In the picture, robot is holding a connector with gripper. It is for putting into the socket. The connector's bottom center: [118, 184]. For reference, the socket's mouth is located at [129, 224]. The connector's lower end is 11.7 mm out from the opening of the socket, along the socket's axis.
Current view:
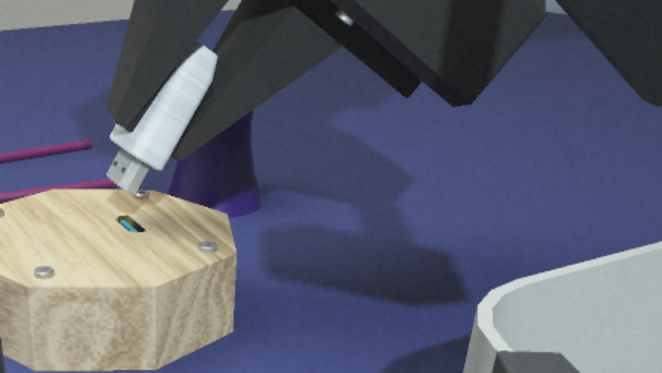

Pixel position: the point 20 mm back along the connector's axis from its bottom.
[154, 118]

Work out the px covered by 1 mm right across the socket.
3.5

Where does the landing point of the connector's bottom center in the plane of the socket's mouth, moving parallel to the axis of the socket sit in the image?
[119, 225]

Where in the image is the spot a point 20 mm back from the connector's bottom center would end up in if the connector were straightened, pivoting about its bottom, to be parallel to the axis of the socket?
[116, 109]

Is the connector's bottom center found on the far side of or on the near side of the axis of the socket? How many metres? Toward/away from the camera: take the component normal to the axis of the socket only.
0.0011 m to the near side

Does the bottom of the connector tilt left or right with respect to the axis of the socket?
Left

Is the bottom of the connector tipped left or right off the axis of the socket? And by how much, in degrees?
31 degrees left

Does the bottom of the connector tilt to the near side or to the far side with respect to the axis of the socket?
Near side

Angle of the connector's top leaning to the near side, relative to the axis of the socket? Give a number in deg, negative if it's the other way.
-13
